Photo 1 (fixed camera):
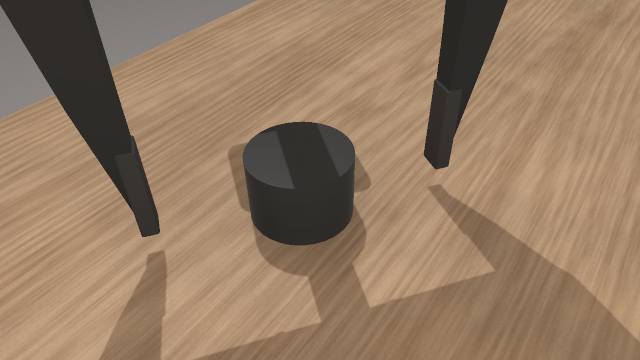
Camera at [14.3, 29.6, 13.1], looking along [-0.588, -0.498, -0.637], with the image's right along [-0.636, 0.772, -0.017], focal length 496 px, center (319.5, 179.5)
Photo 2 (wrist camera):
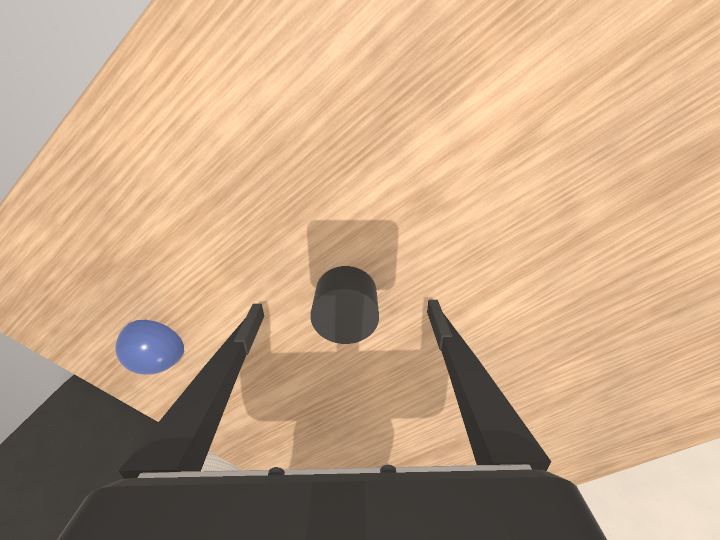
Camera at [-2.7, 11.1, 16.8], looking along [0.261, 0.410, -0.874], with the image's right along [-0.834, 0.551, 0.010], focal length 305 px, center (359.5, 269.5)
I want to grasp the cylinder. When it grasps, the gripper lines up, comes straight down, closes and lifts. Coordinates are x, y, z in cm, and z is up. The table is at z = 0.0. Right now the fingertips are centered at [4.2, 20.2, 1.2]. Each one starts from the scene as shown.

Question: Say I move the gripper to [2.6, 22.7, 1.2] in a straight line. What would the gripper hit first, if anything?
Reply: Nothing

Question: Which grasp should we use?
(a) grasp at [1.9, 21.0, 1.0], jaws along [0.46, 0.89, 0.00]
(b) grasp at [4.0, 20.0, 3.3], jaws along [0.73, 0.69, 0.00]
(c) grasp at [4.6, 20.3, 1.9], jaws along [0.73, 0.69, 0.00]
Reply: (c)

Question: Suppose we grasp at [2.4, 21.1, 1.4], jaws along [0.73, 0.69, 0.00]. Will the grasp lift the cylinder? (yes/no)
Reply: no
